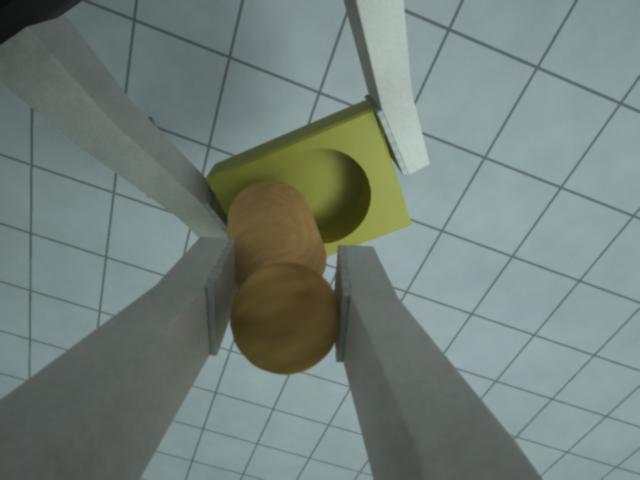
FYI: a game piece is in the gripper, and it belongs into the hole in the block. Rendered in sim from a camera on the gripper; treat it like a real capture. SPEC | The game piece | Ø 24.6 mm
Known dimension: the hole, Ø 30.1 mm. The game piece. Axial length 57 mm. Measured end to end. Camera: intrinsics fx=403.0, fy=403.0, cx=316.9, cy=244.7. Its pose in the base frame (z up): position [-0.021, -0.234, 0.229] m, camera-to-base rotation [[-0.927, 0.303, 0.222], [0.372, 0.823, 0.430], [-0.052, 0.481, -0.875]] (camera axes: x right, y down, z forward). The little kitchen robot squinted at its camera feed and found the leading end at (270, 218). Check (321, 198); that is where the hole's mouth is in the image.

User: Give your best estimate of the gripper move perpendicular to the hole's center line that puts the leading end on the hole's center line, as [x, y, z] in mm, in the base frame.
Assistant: [-16.1, 0.6, -1.9]

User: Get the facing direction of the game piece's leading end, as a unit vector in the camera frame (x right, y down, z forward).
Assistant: [-0.17, -0.49, 0.86]

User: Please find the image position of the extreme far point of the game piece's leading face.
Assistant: (272, 252)

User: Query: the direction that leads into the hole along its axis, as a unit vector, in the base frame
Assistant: [0.12, 0.00, -0.99]

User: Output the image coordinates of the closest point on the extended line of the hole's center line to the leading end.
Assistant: (321, 200)

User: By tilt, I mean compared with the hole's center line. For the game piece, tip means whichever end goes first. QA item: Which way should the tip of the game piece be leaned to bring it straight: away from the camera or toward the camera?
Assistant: The tip should be leaned 3° away from the camera.

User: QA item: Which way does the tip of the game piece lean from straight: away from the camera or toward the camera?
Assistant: The tip leans 3° toward the camera.

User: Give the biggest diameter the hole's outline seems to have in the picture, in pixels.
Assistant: 101

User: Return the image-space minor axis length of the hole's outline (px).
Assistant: 95

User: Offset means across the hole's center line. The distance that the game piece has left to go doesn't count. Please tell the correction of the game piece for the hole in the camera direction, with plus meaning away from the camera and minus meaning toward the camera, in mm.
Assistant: -5.4 mm

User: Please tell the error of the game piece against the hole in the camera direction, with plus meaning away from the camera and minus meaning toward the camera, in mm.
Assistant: +5.4 mm

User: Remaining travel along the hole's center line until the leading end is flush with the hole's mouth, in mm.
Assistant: 1.6 mm

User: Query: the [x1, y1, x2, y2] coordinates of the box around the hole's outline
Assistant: [270, 148, 370, 243]

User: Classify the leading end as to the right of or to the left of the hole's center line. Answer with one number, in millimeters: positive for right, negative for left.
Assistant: -15.3

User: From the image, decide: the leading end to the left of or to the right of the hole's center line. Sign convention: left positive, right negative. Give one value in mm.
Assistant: 15.3

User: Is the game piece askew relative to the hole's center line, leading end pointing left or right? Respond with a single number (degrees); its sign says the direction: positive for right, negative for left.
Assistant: -6

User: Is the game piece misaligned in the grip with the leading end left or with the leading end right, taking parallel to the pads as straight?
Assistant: Left

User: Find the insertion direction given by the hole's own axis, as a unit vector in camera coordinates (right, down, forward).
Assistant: [-0.06, -0.44, 0.89]

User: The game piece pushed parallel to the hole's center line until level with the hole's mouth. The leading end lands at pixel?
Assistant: (270, 216)

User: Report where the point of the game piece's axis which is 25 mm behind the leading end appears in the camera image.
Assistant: (277, 262)
